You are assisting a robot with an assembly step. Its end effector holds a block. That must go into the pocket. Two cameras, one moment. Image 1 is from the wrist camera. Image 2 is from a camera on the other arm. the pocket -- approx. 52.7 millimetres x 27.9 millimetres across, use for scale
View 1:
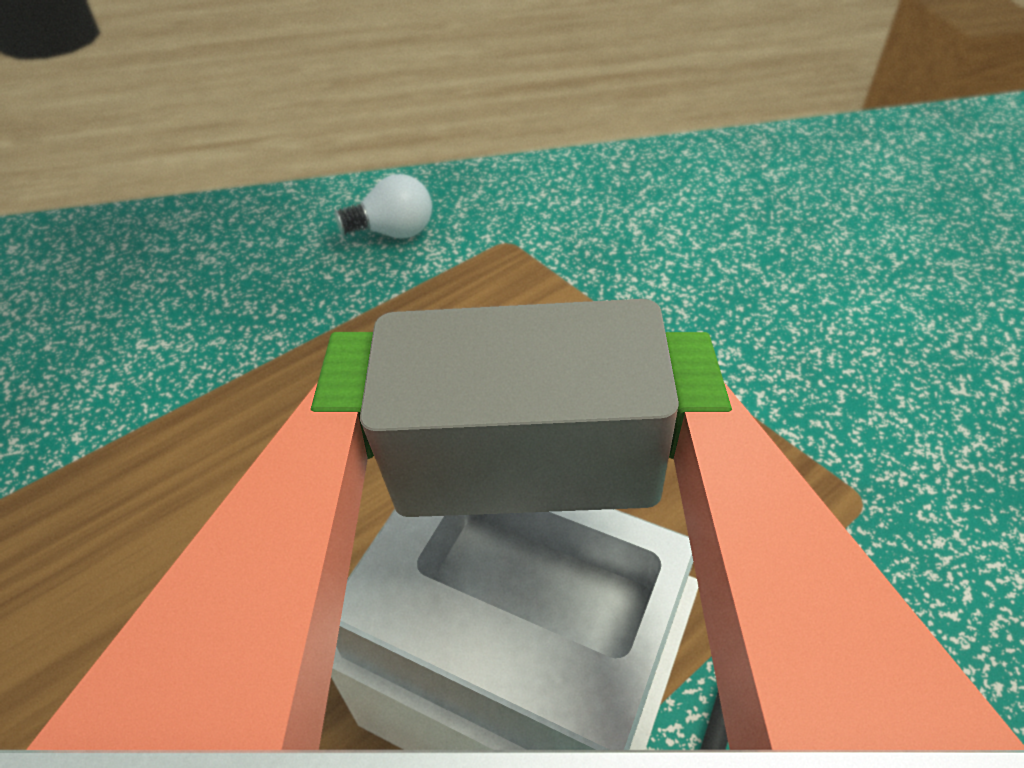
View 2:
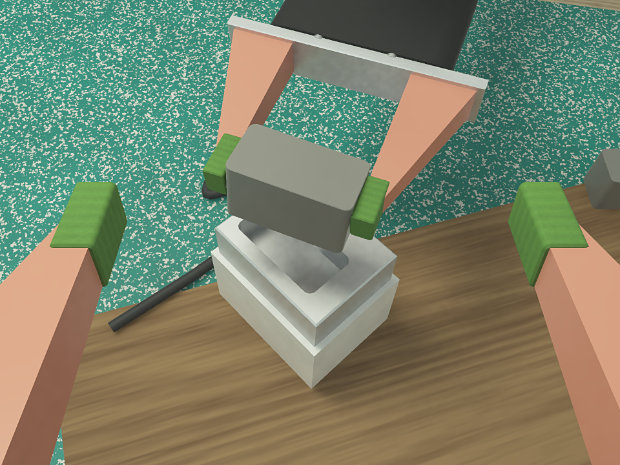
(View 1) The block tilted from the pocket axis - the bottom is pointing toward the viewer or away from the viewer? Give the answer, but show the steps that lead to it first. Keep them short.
If it were straight, the block would be seen about 37° from end-on
It's seen about 34° from end-on
Its top leans 37 - 34 = 3° toward the viewer, so its bottom points away from the viewer
So: away
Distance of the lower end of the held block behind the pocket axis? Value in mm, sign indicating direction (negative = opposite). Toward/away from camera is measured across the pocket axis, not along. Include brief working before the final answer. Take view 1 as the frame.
View 1: bottom at [525, 454], pocket at [538, 563]
View 2: bottom at [293, 210], pocket at [292, 242]
Let g be the gap along the axis, d the offset away from view 1's camera, and s the offset to the right in view 1
s ≈ -2.6 mm
In view 1 it looks 21.4 mm out along the axis: 0.48 g + 0.88 d + 0.01 s = 21.4
In view 2 it looks 13.9 mm out along the axis: 0.53 g - 0.78 d + 0.33 s = 13.9
Solving: g = 35.3 mm, d = 5.1 mm
So: 5.1
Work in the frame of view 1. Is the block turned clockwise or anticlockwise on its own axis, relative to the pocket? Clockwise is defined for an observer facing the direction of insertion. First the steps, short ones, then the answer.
Across its bottom, its midline runs from [399, 459] to [655, 448]
Matched to the pocket, that would run from [415, 415] to [649, 497]
So it's rolled about 25° anticlockwise
So: anticlockwise
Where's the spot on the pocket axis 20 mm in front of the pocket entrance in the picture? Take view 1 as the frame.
[538, 516]
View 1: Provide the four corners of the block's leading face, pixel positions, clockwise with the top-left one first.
[404, 407], [646, 395], [664, 508], [392, 518]
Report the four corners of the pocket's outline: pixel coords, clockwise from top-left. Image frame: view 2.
[235, 225], [277, 194], [352, 260], [309, 296]
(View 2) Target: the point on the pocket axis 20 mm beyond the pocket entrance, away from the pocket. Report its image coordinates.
[292, 219]
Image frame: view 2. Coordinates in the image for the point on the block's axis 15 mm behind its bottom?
[296, 187]
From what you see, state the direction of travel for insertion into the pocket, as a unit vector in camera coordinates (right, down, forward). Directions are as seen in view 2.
[-0.03, 0.55, 0.84]
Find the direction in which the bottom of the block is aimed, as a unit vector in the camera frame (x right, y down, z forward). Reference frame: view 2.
[-0.09, 0.57, 0.81]
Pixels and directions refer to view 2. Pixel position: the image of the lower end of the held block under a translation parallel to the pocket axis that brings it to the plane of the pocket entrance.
[293, 253]
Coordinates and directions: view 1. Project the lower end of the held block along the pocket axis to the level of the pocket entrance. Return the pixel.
[527, 543]
